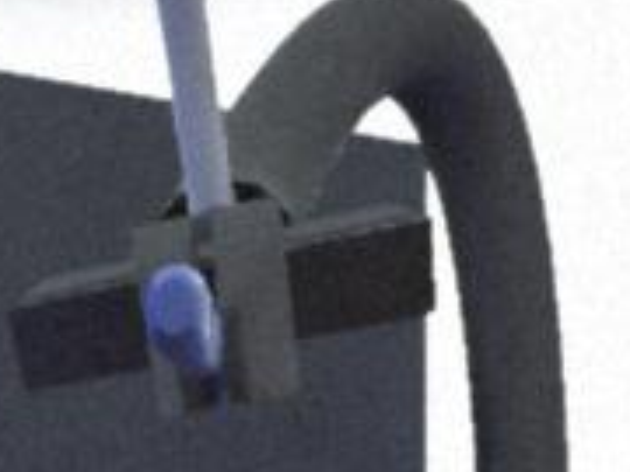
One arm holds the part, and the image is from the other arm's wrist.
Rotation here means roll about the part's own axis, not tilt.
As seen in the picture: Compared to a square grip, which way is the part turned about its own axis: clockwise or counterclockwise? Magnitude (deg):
clockwise, 12°
